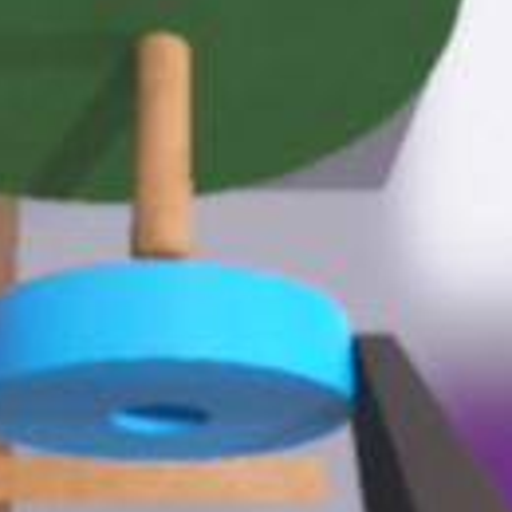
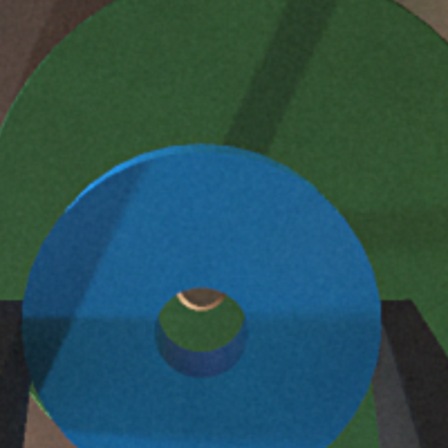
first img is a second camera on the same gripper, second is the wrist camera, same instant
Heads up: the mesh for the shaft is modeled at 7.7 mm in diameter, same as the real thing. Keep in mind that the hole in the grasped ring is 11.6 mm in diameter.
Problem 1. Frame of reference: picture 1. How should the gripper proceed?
It's lined up and straight, so guide it straight on.
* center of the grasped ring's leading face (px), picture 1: (160, 333)
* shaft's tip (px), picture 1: (160, 260)
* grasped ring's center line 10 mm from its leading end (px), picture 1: (160, 414)
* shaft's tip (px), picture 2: (201, 286)
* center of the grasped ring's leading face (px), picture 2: (201, 310)
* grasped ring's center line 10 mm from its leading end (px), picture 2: (201, 332)
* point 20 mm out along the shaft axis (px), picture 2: (201, 325)
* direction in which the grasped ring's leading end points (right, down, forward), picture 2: [0.00, -0.15, 0.99]
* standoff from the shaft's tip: 1.0 cm
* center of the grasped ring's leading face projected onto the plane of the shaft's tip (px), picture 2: (201, 292)
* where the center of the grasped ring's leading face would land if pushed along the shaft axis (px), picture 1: (160, 258)
